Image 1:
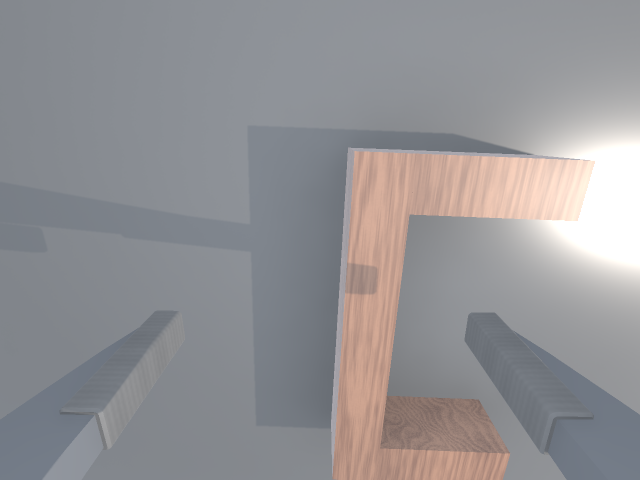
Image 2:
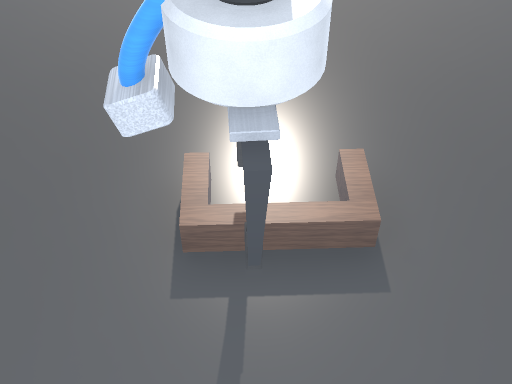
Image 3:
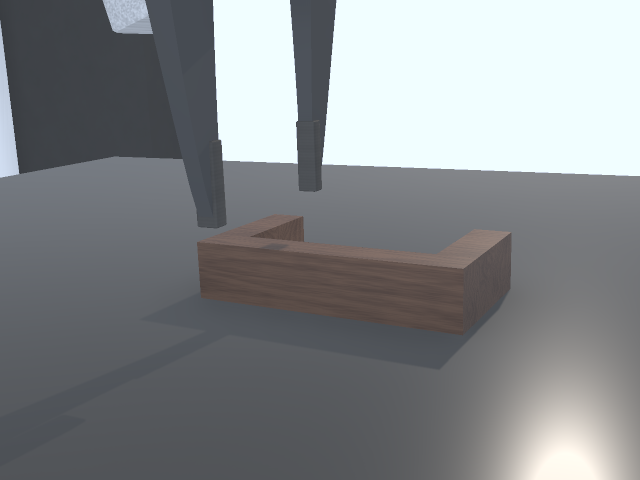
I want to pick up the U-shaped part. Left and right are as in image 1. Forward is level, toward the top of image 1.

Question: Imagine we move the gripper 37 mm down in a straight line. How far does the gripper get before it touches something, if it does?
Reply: All the way
